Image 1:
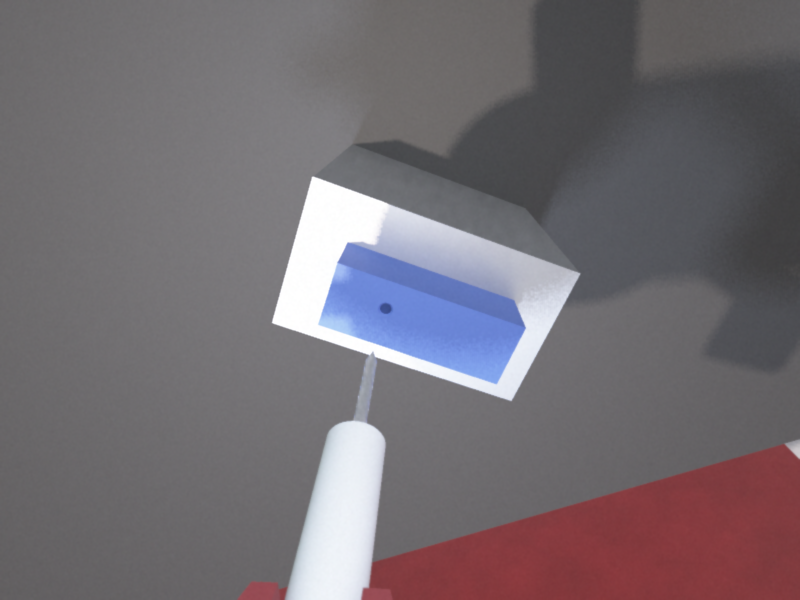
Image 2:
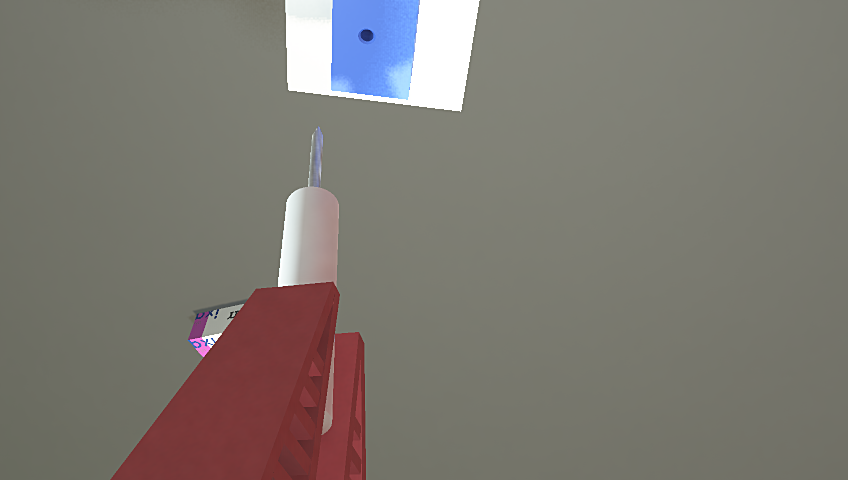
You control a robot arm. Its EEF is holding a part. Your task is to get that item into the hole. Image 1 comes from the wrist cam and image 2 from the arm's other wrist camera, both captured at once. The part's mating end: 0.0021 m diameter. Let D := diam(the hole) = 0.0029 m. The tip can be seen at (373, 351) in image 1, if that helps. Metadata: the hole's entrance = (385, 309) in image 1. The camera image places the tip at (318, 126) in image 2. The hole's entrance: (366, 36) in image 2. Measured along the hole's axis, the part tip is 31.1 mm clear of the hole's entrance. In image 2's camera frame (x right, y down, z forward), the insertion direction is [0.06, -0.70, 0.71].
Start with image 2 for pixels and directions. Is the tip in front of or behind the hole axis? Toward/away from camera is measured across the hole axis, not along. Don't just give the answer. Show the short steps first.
Image 2: tip at (318, 126), hole at (366, 36)
Image 1: tip at (373, 351), hole at (385, 309)
Let g be the gap along the axis, d the offset away from image 2's camera, and s the offset to the right in image 2
s ≈ -4.9 mm
In image 2 it looks 18.3 mm out along the axis: 0.51 g + 0.86 d + 0.02 s = 18.3
In image 1 it looks 8.0 mm out along the axis: 0.42 g - 0.32 d + 0.85 s = 8.0
Solving: g = 31.2 mm, d = 2.9 mm
Answer: behind

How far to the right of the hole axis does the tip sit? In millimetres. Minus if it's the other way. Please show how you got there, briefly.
Tip at (318, 126), hole at (366, 36)
Gap along the axis ≈ 31.1 mm
Pushed straight in, it lands at (341, 41)
Its miss has a component of 23.1 px to the left
Scale that way ≈ 4.68 px/mm
Offset = 23.1 / 4.68 = 4.9 mm
Answer: -4.9

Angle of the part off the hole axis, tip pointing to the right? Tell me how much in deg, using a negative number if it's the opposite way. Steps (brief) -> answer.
Tip at (318, 126)
30 mm back along its center line: (310, 237)
If it were straight, that would be at (287, 238)
The difference has a component of 22.0 px to the right
At about 6.32 px/mm, that's 22.0 / 6.32 = 3.5 mm
Its tail end leans asin(3.5 / 30) = 7° that way, so its tip points to the left
Answer: -7

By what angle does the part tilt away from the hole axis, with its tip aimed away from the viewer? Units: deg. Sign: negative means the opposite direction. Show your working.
If it were straight, the part would be seen about 38° from end-on
It's seen about 36° from end-on
Its tail end leans 38 - 36 = 2° toward the viewer, so its tip points away from the viewer
Answer: 2
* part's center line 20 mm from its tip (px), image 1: (358, 430)
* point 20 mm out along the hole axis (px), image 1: (379, 349)
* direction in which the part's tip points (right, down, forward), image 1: [0.06, -0.51, 0.86]
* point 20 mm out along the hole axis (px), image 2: (354, 88)
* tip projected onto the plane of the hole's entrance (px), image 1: (384, 288)
